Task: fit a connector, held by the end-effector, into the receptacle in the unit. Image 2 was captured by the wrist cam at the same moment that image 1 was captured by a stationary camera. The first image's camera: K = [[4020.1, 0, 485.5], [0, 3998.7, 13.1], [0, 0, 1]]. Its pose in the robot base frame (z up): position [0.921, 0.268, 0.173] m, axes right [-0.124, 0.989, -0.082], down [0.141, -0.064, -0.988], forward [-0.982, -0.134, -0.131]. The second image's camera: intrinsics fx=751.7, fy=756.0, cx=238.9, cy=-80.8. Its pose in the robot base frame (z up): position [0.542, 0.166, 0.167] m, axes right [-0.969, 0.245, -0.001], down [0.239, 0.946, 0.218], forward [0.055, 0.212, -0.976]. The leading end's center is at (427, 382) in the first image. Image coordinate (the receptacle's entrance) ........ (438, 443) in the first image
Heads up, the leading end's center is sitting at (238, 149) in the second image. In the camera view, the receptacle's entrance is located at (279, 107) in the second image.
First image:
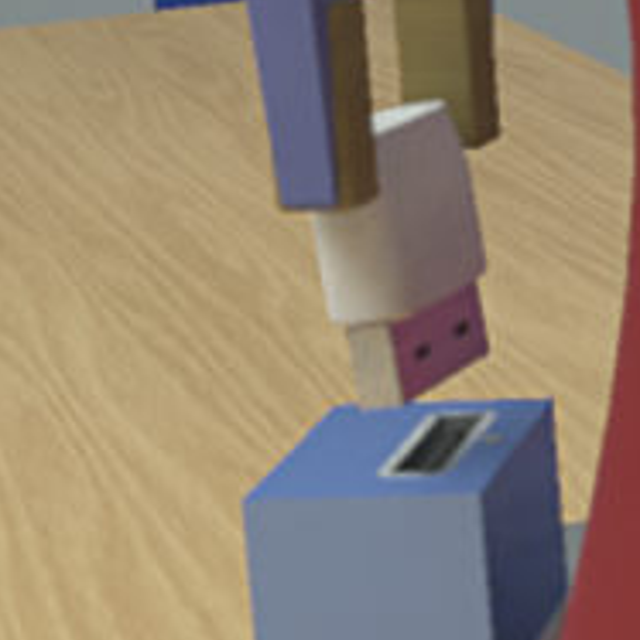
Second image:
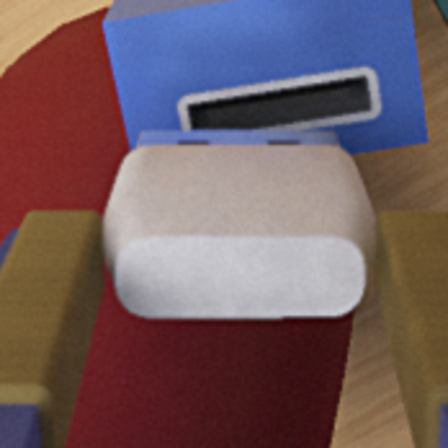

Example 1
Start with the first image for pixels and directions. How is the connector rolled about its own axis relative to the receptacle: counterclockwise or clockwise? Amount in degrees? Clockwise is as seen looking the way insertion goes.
clockwise, 10°
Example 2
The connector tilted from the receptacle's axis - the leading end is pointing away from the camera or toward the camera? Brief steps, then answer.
If it were straight, the connector would be seen about 77° from end-on
It's seen about 80° from end-on
Its tail end leans 80 - 77 = 3° away from the camera, so its leading end points toward the camera
Final answer: toward
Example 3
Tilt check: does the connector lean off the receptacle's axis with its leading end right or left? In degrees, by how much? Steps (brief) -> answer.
Leading end at (427, 382)
20 mm back along its center line: (389, 177)
If it were straight, that would be at (409, 175)
The difference has a component of 20.7 px left
At about 10.64 px/mm, that's 20.7 / 10.64 = 1.9 mm
Its tail end leans asin(1.9 / 20) = 5° that way, so its leading end points right
Final answer: right, 5°
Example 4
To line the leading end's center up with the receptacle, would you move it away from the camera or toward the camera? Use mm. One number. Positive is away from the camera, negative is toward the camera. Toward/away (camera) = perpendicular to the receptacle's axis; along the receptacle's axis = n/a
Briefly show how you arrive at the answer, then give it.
The first image: leading end at (427, 382), receptacle at (438, 443)
The second image: leading end at (238, 149), receptacle at (279, 107)
Let g be the gap along the axis, d the offset away from the first image's camera, and s the offset to the right in the first image
s ≈ -0.6 mm
In the first image it looks 5.8 mm out along the axis: 0.97 g + 0.23 d = 5.8
In the second image it looks -5.2 mm across the axis (right is positive): 0.96 d + 0.29 s = -5.2
Solving: g = 7.2 mm, d = -5.2 mm
Final answer: 5.2
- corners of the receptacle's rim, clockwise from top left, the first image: (439, 415), (487, 414), (438, 472), (387, 474)
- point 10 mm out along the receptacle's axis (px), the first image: (430, 342)
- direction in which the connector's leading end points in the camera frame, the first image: [0.18, 0.98, 0.08]
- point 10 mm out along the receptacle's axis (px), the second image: (284, 149)
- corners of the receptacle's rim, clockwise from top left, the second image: (185, 103), (367, 74), (373, 110), (192, 139)
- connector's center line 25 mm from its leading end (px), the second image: (240, 275)
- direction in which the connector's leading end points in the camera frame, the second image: [-0.01, -0.11, 0.99]
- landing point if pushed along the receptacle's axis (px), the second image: (238, 118)
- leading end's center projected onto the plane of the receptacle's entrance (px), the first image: (434, 457)
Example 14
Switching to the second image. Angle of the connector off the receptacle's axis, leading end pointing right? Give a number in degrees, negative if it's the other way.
-1
